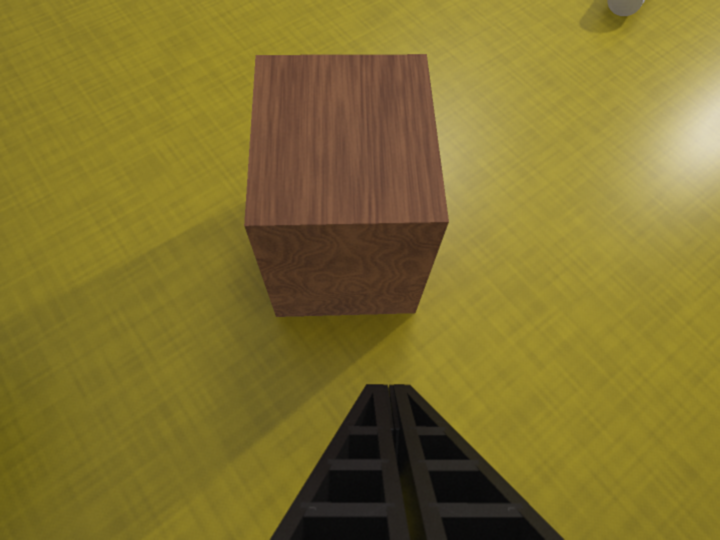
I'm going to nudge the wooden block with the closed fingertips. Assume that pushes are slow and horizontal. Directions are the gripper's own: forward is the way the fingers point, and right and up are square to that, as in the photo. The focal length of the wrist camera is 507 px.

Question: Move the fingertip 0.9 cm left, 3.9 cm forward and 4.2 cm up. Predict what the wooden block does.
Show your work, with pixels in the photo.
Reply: The push goes from [387, 410] to [350, 204].
In the photo, it goes mostly up.
The center of mass is at [344, 198]. Projected to the push's height, it's at [344, 169].
The push's line passes through the center of mass.
Pushing up, through the center of mass, slides it with almost no turn.
Answer: It slides along with almost no turn.

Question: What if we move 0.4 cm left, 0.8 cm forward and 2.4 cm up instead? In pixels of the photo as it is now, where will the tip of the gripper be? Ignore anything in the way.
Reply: [372, 305]
